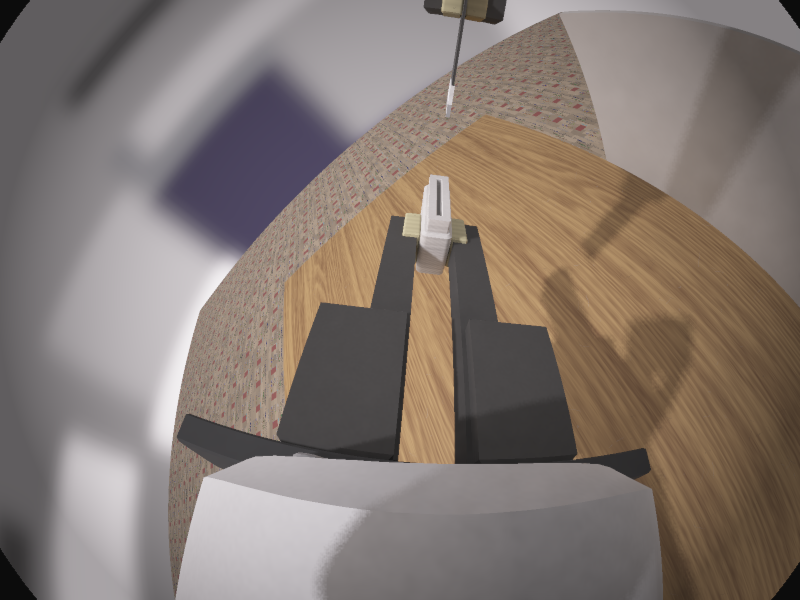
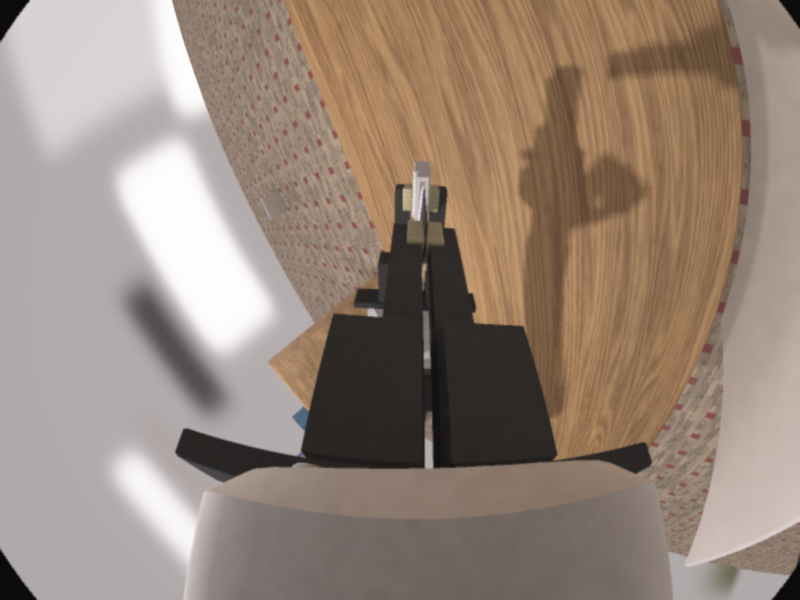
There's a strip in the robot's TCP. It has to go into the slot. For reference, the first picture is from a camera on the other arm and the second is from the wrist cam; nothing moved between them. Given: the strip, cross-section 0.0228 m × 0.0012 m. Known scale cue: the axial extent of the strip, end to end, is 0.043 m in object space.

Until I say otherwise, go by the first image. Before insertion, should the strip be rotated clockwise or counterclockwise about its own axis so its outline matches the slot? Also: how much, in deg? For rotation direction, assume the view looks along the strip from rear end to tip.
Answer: 3° counterclockwise

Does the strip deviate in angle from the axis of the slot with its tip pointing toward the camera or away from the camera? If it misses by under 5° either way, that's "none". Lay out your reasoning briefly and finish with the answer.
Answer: If it were straight, the strip would be seen about 75° from end-on
It's seen about 78° from end-on
Its rear end leans 78 - 75 = 3° away from the camera, so its tip points toward the camera
Answer: none

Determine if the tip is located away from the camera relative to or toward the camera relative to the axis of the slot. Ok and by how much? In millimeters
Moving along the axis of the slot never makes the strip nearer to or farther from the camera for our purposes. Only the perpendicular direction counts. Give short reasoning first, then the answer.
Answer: The first image: tip at [447, 109], slot at [439, 195]
The second image: tip at [421, 203], slot at [421, 199]
Let g be the gap along the axis, d the offset away from the first image's camera, and s the offset to the right in the first image
s ≈ -1.9 mm
In the first image it looks 29.5 mm out along the axis: 0.85 g + 0.53 d + 0.01 s = 29.5
In the second image it looks 1.8 mm out along the axis: 0.45 g - 0.88 d + 0.13 s = 1.8
Solving: g = 27.4 mm, d = 11.7 mm
Answer: 11.7 mm away
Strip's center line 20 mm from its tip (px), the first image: [457, 52]
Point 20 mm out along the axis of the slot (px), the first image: [448, 142]
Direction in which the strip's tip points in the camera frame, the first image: [-0.09, 0.65, 0.75]
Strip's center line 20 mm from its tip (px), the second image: [421, 223]
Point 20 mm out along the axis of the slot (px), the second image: [421, 217]
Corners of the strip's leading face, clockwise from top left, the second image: [422, 181], [424, 181], [419, 224], [417, 224]
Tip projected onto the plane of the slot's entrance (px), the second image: [420, 181]
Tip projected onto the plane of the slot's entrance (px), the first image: [436, 178]

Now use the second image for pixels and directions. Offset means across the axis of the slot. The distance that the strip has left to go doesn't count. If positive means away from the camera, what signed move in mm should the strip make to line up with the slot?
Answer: +12.0 mm
